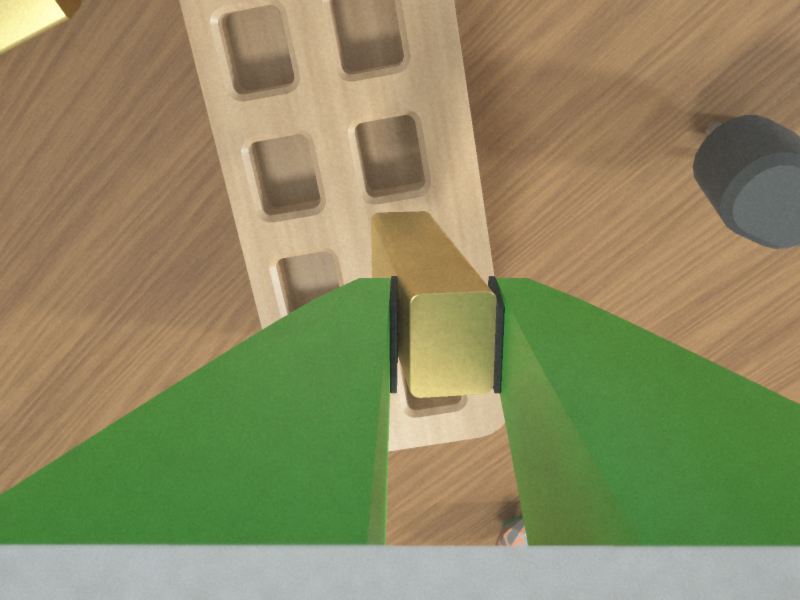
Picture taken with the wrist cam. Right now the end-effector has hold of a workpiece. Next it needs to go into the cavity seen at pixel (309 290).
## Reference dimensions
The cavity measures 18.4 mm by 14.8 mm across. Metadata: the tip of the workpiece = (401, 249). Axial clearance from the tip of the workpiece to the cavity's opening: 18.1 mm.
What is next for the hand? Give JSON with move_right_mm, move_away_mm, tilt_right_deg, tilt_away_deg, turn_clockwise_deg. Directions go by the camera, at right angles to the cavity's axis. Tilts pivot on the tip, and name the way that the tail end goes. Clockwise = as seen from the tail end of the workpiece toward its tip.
{"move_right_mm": -19.6, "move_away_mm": 20.6, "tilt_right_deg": -7, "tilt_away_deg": 4, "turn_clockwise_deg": -10}
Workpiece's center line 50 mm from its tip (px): (440, 322)
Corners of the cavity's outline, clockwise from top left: (273, 261), (331, 251), (345, 319), (289, 328)
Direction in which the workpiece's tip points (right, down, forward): [-0.13, -0.30, 0.94]
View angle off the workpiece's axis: 16°
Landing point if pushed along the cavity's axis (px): (401, 228)
